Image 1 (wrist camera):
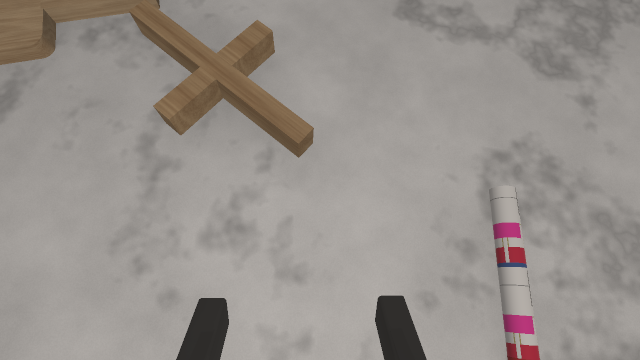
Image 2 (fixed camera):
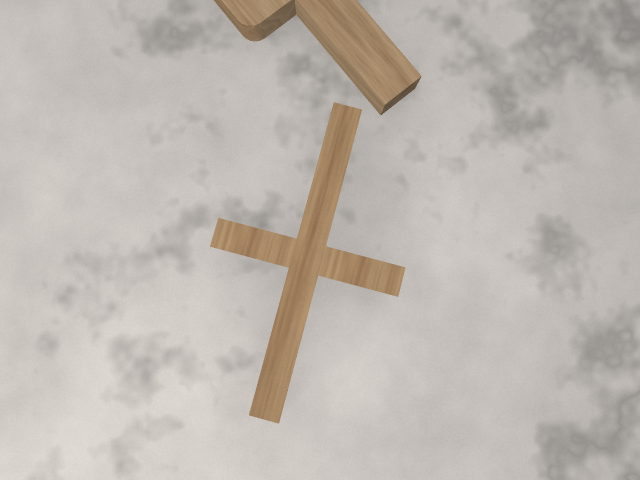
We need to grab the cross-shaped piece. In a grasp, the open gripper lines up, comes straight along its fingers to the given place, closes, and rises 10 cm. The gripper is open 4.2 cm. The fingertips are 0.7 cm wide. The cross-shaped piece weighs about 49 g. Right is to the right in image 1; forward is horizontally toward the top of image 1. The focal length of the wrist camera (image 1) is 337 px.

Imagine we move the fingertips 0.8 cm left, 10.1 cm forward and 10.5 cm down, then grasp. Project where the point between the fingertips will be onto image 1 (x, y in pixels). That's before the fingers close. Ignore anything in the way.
(293, 146)

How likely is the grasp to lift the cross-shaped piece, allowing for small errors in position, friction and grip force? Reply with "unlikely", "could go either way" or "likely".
unlikely

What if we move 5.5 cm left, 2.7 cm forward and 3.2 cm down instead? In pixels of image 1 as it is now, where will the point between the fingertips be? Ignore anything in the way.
(163, 235)
